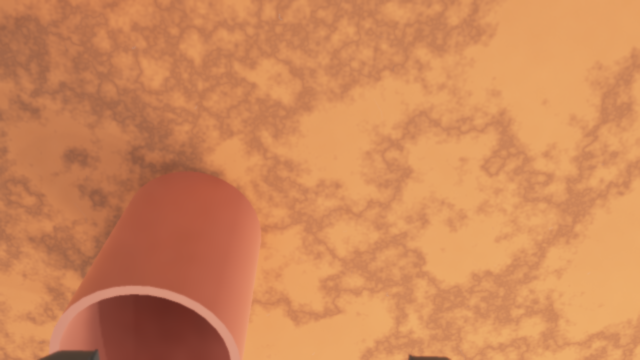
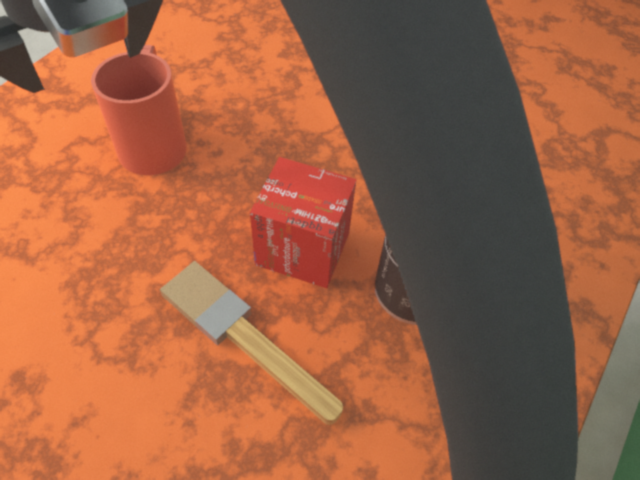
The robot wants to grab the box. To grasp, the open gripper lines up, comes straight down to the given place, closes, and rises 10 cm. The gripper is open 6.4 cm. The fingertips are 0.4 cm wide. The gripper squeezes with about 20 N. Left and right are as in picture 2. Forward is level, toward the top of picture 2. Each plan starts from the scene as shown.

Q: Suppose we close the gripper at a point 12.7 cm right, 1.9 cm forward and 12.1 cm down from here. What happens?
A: The fingers miss it, and close on air.

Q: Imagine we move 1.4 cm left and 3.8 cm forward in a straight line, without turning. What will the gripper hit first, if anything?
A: Nothing
